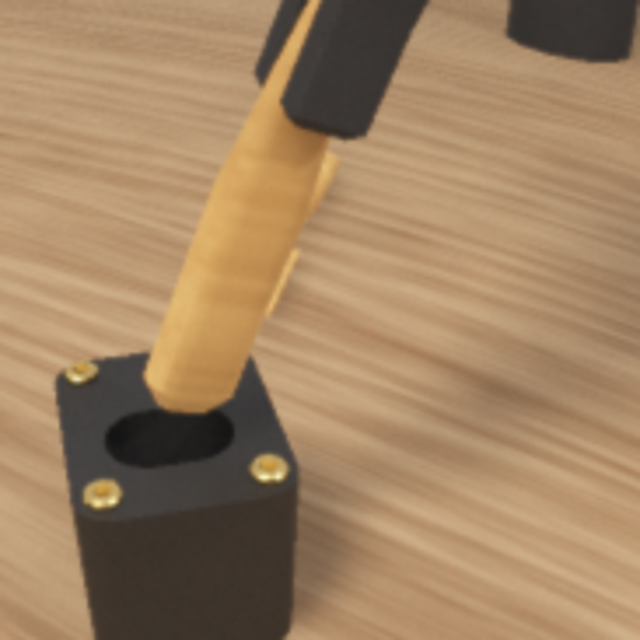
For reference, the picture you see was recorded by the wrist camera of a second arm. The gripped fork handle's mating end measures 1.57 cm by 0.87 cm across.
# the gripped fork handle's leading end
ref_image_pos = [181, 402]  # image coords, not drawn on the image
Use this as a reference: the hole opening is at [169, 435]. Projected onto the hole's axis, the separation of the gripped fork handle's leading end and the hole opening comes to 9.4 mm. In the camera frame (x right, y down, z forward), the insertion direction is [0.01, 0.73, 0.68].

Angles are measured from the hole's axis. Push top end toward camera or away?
toward

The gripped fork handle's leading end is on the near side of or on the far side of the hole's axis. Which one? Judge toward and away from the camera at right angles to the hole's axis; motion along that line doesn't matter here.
near side

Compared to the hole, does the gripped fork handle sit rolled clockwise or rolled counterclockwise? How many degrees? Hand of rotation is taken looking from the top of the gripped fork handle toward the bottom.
7° counterclockwise

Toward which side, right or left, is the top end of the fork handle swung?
right

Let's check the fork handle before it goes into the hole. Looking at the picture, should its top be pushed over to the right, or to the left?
Left

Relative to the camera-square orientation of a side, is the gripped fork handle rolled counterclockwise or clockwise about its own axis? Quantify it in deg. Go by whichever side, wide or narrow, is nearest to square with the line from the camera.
28° counterclockwise

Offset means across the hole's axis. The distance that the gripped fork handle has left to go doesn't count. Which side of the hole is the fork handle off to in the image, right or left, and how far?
Right, 2.4 mm

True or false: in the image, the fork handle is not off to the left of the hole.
True
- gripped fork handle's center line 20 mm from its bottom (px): [220, 301]
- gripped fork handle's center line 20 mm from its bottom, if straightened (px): [176, 300]
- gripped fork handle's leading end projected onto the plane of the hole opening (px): [184, 445]
